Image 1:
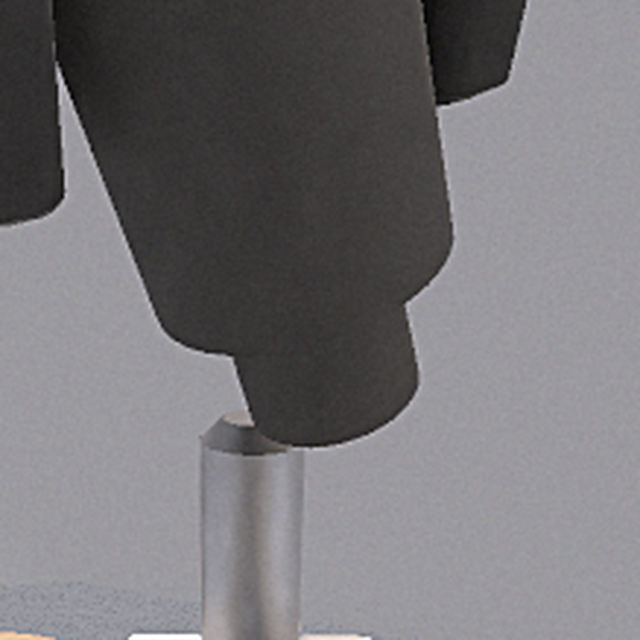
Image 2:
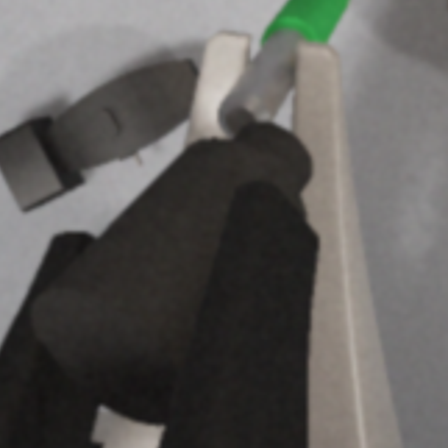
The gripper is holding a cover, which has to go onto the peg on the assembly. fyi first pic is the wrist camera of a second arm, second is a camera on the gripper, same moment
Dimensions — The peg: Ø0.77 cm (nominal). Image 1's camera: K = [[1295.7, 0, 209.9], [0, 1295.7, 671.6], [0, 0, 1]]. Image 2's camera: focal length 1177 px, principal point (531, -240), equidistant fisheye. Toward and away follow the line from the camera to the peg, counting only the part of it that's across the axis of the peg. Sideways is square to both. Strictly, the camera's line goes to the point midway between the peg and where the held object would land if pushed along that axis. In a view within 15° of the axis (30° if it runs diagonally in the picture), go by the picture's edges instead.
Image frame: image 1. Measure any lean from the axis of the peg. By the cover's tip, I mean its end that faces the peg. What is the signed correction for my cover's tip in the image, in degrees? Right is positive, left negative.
-15.1°
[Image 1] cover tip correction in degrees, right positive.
-15.1
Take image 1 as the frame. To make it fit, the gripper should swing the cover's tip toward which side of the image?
Left
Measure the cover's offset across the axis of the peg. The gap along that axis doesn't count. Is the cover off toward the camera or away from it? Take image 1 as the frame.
toward
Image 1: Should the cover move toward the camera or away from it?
away
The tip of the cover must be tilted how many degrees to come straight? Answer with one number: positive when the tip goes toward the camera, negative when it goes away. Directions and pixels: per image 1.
+18.4°
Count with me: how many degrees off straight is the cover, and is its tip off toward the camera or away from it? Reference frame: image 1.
18.4 degrees, away from the camera.
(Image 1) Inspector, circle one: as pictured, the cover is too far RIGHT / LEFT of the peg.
Right
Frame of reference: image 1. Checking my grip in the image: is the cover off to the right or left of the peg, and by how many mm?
Right, 6 mm
